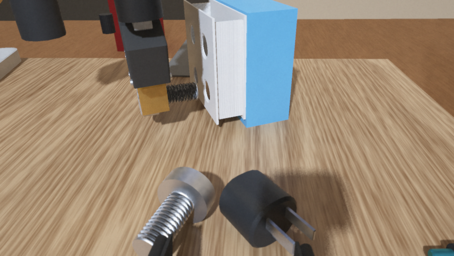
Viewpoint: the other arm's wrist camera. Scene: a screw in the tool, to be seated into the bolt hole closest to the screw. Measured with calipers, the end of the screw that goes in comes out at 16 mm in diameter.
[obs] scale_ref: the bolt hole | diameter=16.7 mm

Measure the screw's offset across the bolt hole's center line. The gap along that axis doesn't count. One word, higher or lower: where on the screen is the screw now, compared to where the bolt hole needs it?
higher

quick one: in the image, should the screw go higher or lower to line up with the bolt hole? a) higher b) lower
b

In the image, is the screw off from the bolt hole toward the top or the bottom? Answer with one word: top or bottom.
top

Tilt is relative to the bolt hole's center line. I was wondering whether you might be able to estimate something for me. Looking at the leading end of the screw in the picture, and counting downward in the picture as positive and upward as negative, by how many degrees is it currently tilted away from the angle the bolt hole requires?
+2°
